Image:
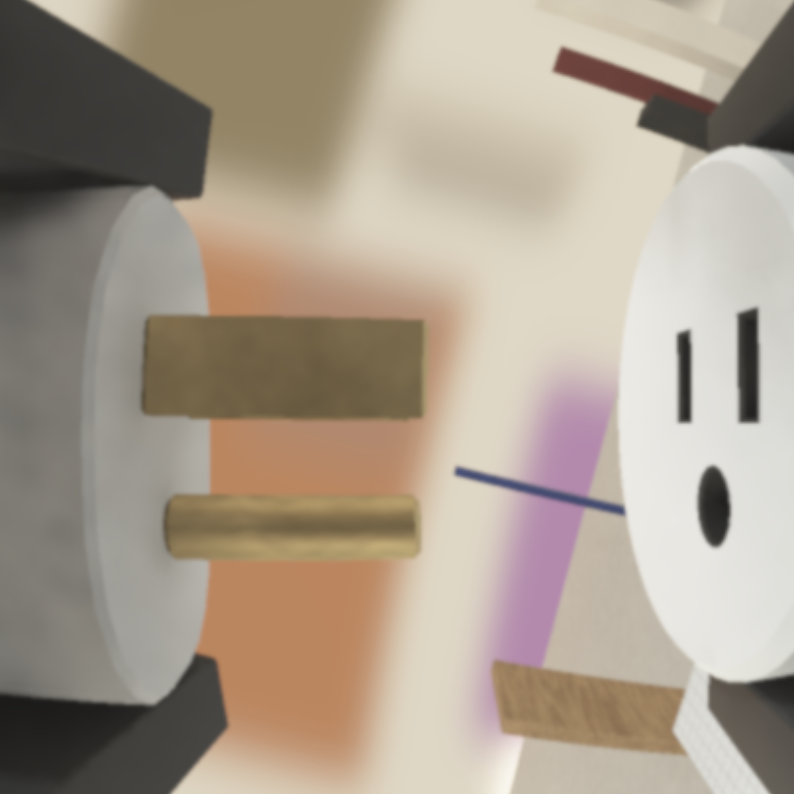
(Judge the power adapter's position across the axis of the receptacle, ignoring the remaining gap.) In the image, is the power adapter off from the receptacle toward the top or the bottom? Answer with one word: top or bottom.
bottom

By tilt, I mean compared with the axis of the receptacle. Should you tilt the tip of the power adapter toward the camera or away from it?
toward
